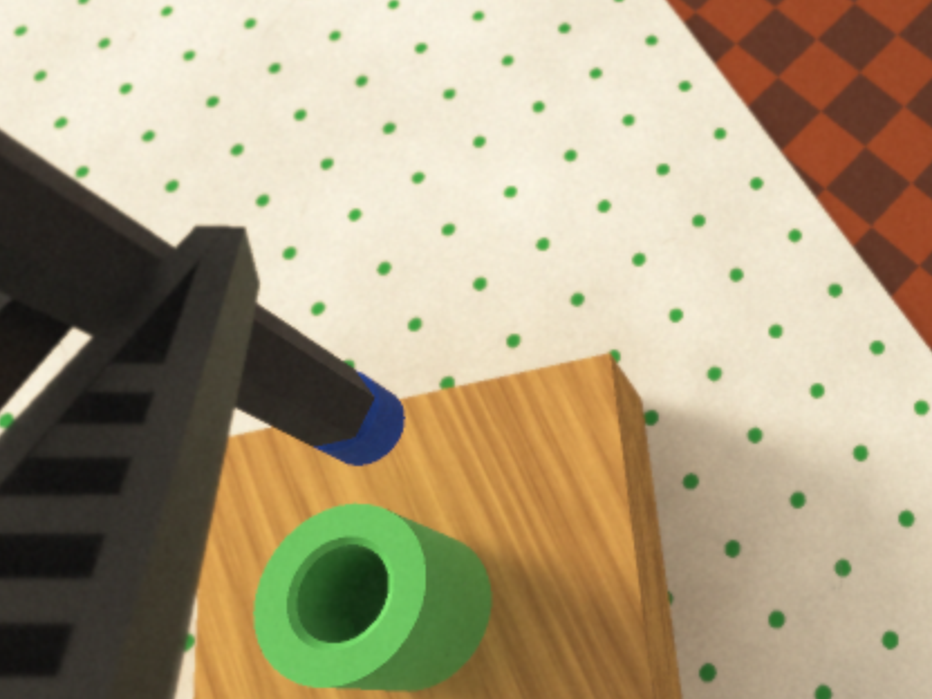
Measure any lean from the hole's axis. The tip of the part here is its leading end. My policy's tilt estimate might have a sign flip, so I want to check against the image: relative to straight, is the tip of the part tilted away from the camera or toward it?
The tip is tilted toward the camera.
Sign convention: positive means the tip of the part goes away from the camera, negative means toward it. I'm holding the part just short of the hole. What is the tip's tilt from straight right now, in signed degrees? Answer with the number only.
-2.2
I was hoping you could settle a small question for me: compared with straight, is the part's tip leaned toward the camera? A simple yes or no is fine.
Yes
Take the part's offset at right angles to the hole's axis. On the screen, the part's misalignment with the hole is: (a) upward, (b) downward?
(a) upward
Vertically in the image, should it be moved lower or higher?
Lower
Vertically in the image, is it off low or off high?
High
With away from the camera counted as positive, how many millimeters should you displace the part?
4.4 mm
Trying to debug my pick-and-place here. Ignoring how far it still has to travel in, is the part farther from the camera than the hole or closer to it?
Closer
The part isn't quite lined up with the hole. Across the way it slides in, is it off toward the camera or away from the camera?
toward
